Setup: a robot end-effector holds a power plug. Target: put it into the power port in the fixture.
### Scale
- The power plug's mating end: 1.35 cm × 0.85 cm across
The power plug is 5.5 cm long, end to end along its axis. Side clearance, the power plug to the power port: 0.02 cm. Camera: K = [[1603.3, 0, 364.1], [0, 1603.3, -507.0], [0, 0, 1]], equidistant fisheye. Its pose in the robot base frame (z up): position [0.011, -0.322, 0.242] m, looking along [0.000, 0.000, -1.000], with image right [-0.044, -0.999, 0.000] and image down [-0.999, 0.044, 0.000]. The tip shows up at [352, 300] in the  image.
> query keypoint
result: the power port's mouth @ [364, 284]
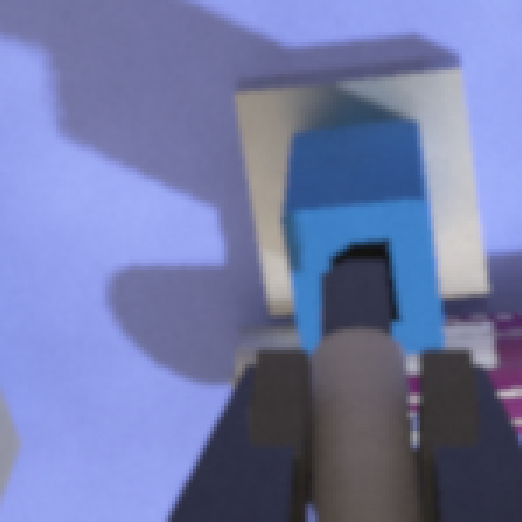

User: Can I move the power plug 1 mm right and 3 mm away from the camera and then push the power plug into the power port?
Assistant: Not yet. Tilt the power plug's back end 2 deg left and 6 deg toward the camera, pivoting on its tip. Turn it 7 deg counterclockwise, as seen from its back end. Then make that move, and slide it straight in.
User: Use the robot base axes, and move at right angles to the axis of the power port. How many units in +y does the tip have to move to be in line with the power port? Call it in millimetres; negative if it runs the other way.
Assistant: -1
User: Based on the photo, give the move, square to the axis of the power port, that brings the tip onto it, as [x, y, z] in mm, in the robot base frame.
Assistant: [-3.1, -1.3, 0.0]
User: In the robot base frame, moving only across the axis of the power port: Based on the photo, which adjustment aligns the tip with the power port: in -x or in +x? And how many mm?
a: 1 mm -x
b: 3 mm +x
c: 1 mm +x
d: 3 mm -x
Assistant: d
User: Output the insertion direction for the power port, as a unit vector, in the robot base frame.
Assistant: [0.00, 0.00, -1.00]
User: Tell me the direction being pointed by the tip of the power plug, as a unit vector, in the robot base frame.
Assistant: [0.11, 0.04, -0.99]
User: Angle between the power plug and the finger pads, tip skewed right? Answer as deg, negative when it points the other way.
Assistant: -2
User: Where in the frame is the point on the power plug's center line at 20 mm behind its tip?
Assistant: [358, 390]
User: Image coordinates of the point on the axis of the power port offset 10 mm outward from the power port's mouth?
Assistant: [363, 317]
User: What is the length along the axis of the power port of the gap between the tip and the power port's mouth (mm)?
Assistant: 11
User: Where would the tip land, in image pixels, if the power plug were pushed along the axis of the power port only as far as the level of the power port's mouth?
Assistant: [353, 265]
